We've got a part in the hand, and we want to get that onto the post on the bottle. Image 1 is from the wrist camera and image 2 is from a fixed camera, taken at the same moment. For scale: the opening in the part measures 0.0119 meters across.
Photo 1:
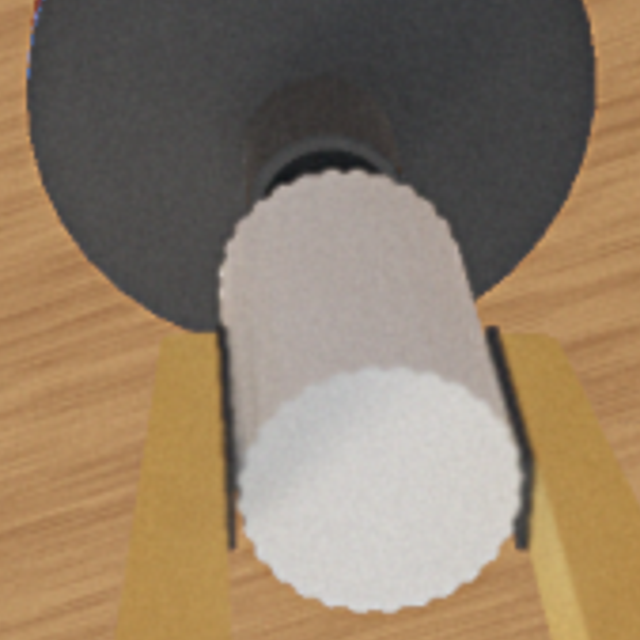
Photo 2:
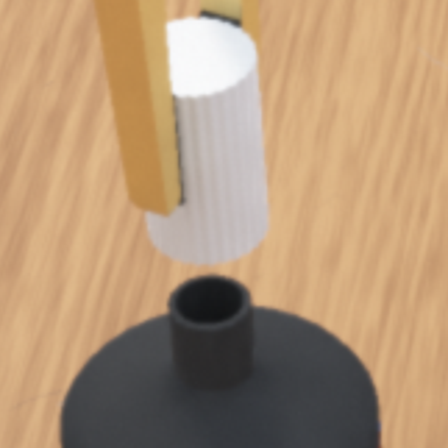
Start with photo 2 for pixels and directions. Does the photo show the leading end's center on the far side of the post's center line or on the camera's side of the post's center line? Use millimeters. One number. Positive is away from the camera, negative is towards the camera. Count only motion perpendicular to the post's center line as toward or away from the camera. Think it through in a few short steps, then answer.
Photo 2: leading end at (208, 225), post at (209, 301)
Photo 1: leading end at (340, 281), post at (327, 209)
Let g be the gap along the axis, d the offset away from photo 2's camera, and s the offset to the right in photo 2
s ≈ 0.7 mm
In photo 2 it looks 9.7 mm out along the axis: 0.75 g + 0.66 d = 9.7
In photo 1 it looks 0.0 mm across the axis (right is positive): -0.92 d - 0.38 s = 0.0
Solving: g = 13.2 mm, d = -0.3 mm
Answer: -0.3

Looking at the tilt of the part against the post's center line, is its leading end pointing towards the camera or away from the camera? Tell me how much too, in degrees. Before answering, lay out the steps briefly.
If it were straight, the part would be seen about 50° from end-on
It's seen about 49° from end-on
Its rear end leans 50 - 49 = 1° towards the camera, so its leading end points away from the camera
Answer: away, 1 deg
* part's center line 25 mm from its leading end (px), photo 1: (376, 474)
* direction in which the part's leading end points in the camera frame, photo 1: [0.01, -0.43, 0.90]
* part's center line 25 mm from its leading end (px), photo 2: (193, 69)
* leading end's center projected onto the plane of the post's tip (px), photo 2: (215, 302)
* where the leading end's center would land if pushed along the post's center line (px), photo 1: (326, 198)
